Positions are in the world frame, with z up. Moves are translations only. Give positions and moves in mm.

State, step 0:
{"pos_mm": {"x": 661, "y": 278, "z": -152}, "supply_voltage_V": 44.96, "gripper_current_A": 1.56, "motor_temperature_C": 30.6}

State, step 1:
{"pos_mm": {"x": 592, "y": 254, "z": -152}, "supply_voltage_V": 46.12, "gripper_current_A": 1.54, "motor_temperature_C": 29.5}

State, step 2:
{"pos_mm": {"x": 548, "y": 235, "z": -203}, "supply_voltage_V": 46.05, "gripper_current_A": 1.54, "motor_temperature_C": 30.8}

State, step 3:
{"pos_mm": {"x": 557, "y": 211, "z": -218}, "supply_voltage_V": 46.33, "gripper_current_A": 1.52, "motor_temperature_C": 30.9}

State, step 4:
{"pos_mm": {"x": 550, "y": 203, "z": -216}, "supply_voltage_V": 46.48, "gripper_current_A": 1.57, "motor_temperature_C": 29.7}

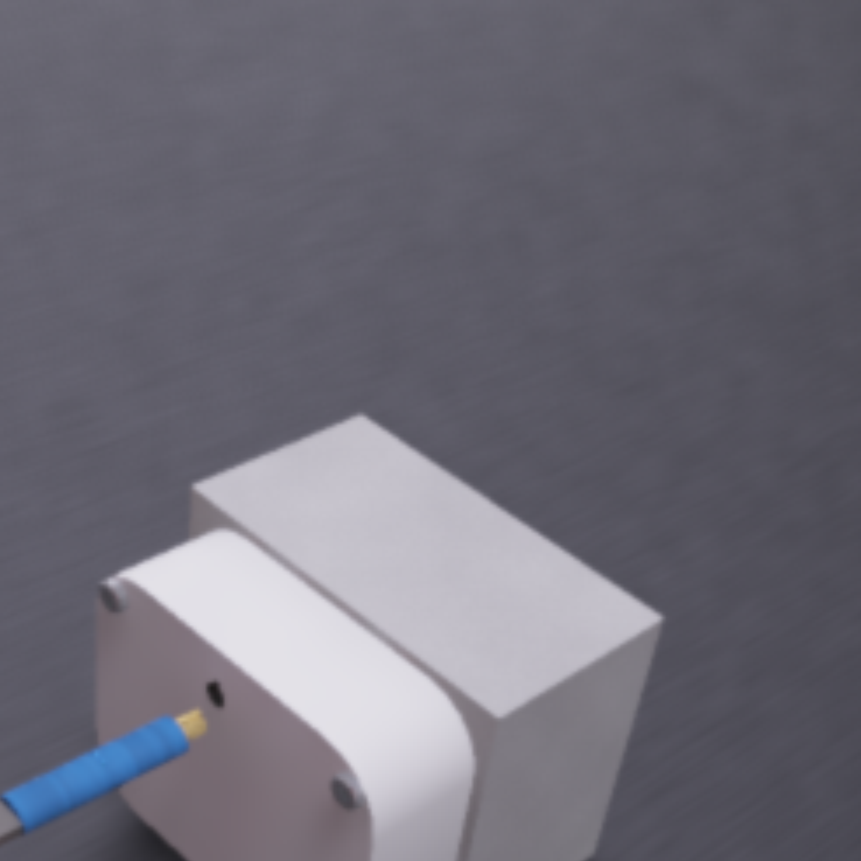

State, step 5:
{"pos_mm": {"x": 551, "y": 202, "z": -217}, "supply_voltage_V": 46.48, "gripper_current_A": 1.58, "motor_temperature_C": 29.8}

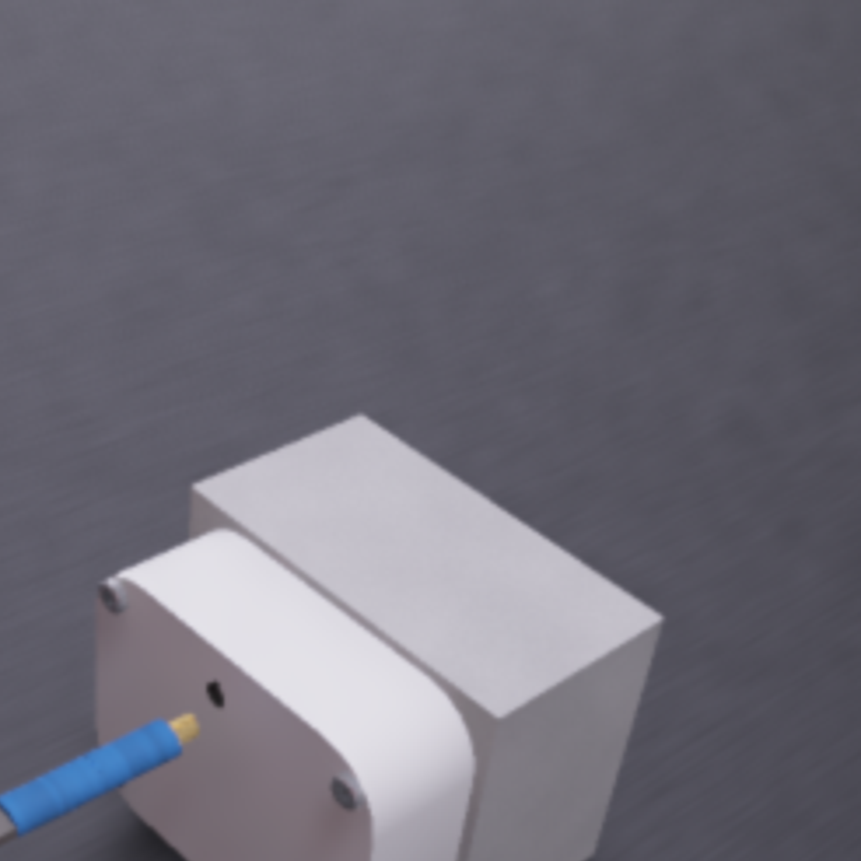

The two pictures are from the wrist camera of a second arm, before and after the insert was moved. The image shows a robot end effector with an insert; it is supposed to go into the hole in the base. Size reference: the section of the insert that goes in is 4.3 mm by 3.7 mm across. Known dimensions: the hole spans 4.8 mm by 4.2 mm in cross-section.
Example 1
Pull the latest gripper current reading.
1.58 A

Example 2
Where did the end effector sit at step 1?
{"x": 592, "y": 254, "z": -152}
